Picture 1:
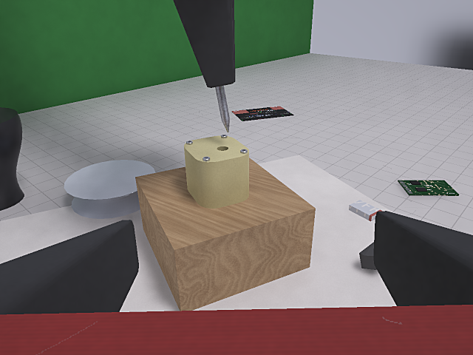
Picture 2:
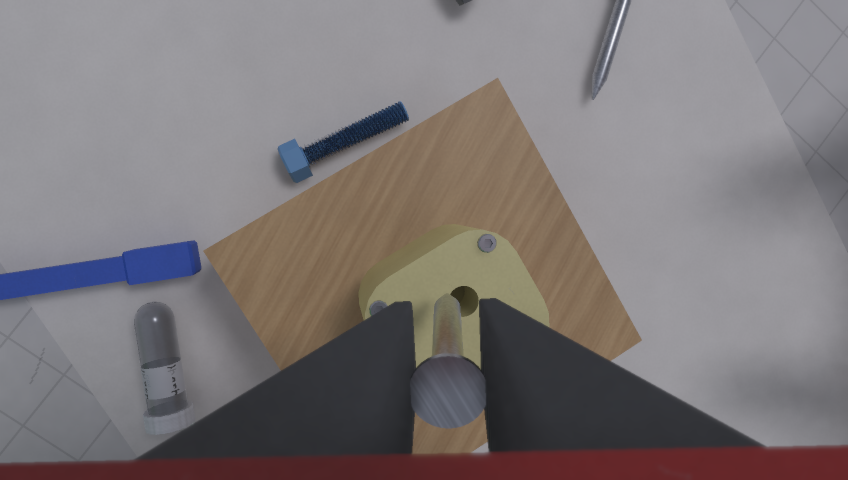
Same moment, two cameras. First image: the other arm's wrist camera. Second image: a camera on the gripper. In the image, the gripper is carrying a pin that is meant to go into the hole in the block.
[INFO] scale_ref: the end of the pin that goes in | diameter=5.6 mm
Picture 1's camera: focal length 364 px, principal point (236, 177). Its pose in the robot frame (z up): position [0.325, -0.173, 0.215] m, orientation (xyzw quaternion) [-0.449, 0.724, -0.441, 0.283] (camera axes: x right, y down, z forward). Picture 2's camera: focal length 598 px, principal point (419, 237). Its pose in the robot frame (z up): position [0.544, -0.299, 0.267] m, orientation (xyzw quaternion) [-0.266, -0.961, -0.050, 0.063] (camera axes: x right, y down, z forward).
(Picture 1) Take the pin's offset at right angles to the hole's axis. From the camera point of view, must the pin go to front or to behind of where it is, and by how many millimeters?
To front, 5 mm

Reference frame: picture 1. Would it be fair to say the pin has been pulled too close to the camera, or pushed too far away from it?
pushed

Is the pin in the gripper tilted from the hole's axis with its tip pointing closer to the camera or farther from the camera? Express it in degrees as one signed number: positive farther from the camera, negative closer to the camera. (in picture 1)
-12.1

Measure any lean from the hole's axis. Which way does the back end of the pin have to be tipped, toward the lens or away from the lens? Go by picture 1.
Toward the lens

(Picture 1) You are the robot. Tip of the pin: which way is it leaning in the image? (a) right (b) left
a

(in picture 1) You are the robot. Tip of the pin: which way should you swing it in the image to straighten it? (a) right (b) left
b
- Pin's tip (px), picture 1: (228, 132)
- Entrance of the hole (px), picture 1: (222, 148)
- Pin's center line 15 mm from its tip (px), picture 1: (223, 109)
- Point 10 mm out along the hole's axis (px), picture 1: (222, 134)
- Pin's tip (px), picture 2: (447, 294)
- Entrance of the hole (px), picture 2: (463, 301)
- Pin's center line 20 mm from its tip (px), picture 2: (447, 329)
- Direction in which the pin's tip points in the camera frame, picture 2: [0.04, -0.25, 0.97]
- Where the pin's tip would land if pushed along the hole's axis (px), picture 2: (439, 288)
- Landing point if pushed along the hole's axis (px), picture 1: (228, 145)

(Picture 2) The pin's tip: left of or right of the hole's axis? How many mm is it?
6 mm left

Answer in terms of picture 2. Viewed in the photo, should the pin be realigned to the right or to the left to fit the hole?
Right
